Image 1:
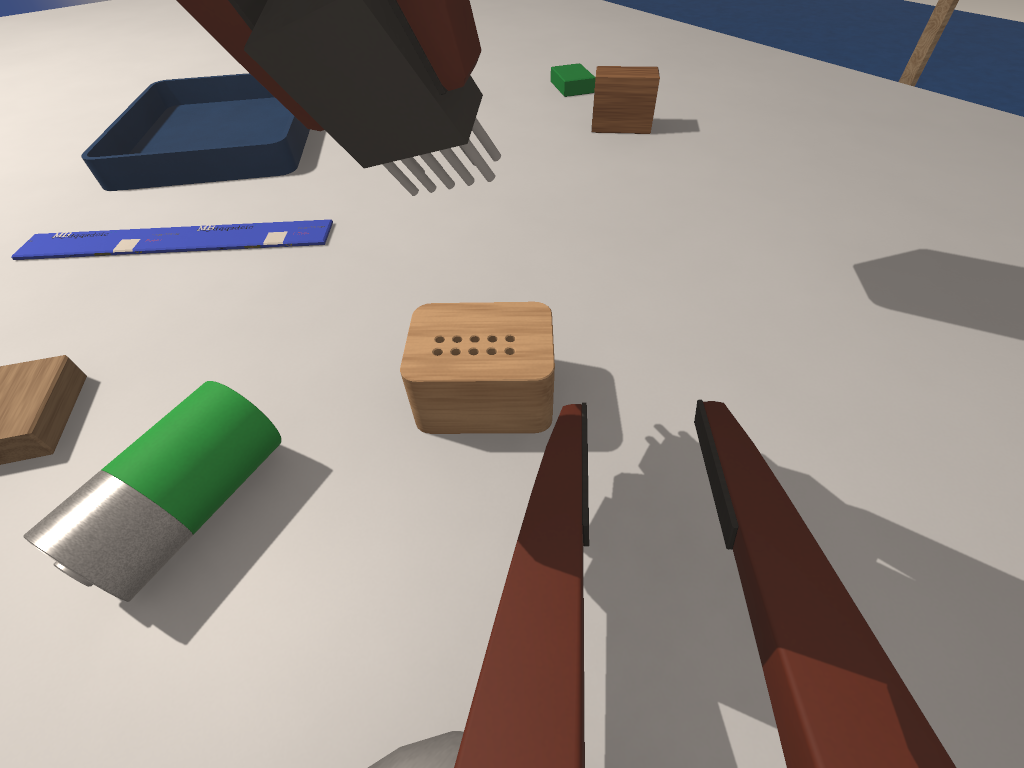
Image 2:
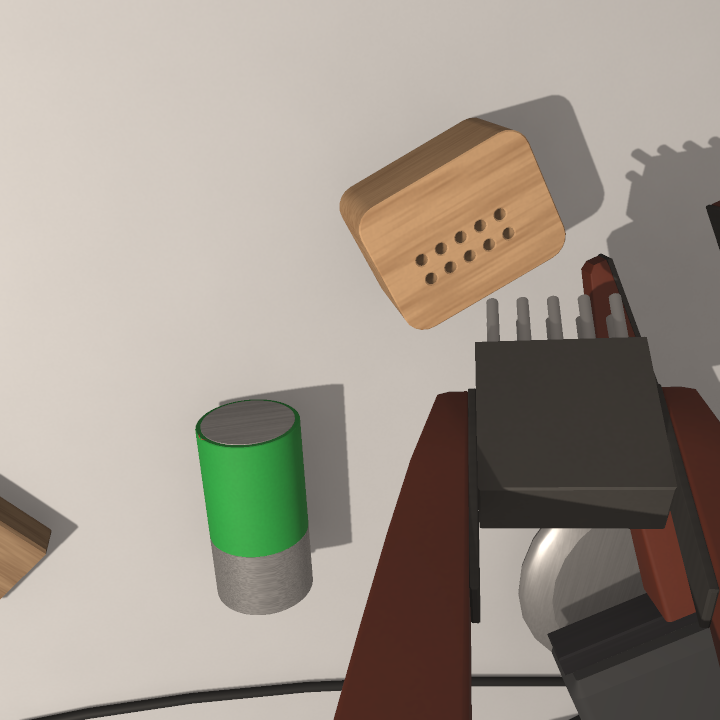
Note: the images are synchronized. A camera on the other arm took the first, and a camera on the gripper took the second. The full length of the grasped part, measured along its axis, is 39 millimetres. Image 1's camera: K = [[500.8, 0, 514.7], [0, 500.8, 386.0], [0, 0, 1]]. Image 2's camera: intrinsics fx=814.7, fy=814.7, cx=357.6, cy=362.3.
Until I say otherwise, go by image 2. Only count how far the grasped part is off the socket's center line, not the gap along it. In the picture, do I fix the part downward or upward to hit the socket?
Fix it downward in the picture.
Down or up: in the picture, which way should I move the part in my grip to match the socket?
down
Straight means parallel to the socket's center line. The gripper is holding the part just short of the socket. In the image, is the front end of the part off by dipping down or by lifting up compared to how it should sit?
up
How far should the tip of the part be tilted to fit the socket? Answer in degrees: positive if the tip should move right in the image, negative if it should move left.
-15°
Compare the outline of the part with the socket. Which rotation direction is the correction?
Counterclockwise
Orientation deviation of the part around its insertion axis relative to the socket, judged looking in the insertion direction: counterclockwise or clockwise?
clockwise
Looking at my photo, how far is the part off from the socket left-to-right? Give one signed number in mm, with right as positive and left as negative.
-0.8 mm
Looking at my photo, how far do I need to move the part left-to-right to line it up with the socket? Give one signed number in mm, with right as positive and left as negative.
+0.8 mm
